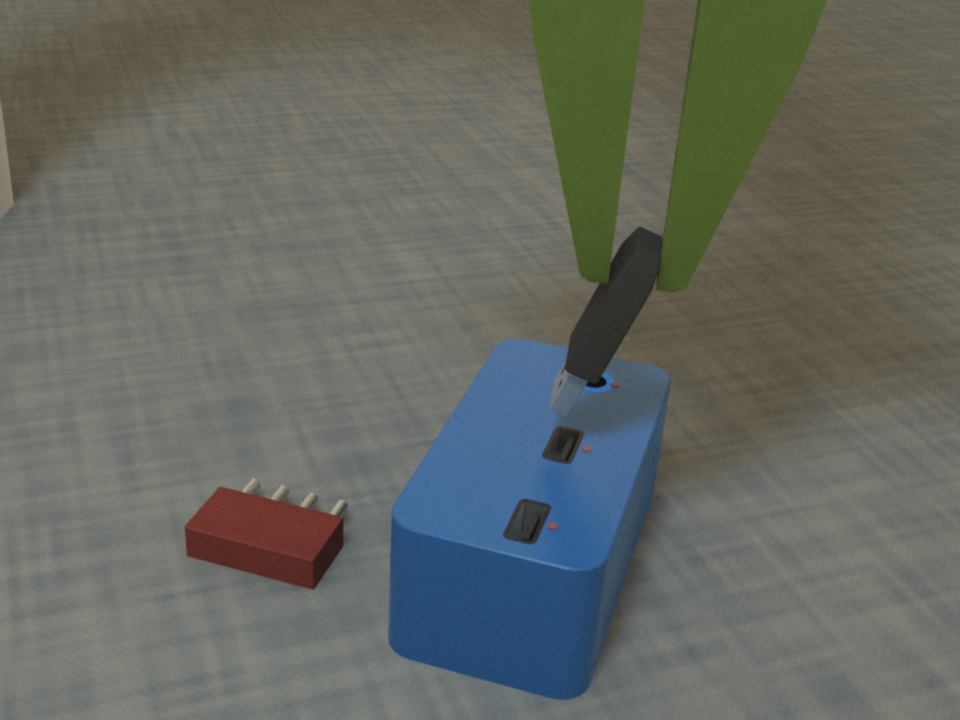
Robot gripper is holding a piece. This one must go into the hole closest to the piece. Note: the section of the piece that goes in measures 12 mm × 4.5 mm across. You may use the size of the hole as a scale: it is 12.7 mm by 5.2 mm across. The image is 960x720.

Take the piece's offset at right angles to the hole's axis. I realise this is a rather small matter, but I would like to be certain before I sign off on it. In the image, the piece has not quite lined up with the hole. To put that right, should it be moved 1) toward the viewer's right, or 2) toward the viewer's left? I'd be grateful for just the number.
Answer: 1
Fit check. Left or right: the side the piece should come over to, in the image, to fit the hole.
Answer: Right
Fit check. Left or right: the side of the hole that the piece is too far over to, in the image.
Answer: Left
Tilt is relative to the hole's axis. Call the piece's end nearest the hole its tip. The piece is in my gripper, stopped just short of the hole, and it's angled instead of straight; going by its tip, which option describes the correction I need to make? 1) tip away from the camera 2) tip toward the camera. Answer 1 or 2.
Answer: 2
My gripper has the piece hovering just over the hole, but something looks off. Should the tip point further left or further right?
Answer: Further right.
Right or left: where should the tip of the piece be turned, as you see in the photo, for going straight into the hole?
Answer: right
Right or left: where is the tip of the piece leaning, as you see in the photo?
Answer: left
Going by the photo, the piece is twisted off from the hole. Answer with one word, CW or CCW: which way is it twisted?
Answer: CCW
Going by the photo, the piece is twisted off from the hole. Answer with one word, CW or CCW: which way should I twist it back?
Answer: CW
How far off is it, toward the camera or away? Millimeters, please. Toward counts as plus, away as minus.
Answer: -2.9 mm
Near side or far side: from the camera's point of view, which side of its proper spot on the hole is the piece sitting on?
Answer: Far side
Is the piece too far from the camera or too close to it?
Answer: Too far from the camera, by 2.9 mm.
